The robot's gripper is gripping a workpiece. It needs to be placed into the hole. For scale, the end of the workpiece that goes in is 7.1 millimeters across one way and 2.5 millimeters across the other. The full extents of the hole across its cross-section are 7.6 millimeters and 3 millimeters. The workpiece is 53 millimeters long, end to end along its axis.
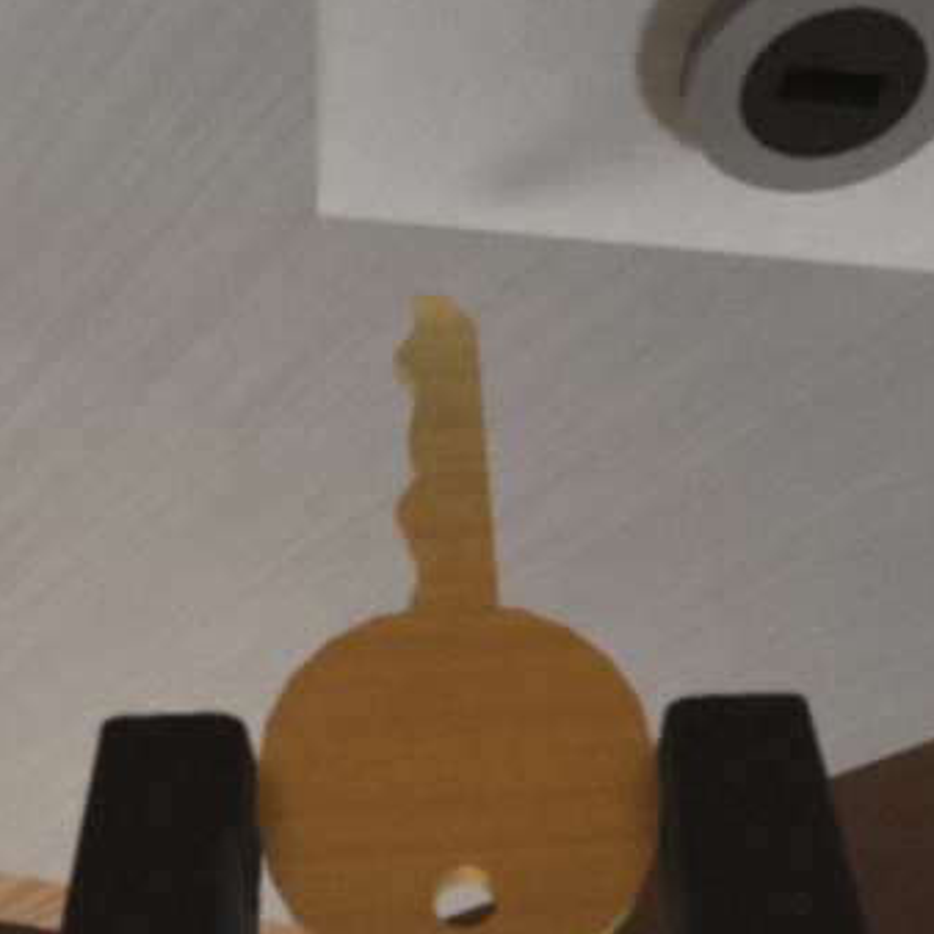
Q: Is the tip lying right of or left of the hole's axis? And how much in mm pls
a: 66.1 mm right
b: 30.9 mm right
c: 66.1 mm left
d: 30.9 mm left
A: d
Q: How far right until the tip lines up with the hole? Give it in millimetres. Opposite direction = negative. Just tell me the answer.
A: 30.9
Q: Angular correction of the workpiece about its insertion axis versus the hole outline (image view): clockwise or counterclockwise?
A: clockwise
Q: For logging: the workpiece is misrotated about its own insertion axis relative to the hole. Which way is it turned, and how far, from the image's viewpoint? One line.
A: counterclockwise 10 degrees
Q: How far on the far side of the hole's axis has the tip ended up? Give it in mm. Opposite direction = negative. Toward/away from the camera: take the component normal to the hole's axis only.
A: 7.7
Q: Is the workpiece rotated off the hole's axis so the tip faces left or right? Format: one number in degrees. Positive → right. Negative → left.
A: -2
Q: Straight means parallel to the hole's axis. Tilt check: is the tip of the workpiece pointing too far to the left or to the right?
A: left
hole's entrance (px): [832, 87]
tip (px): [427, 304]
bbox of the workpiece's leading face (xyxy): [413, 293, 442, 316]
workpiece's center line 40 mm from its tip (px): [458, 790]
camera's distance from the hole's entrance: 11.3 cm
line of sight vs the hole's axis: 45 degrees
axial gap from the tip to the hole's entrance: 7.4 mm
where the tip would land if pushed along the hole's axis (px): [425, 229]
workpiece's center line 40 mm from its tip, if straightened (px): [442, 794]
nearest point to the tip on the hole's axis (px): [847, 167]
